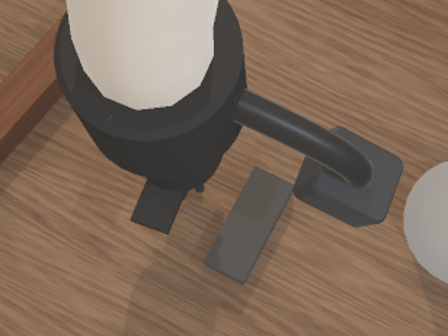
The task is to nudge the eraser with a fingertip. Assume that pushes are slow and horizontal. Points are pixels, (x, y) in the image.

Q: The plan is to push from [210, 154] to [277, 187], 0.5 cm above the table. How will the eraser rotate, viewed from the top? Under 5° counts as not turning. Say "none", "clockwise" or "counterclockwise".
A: clockwise
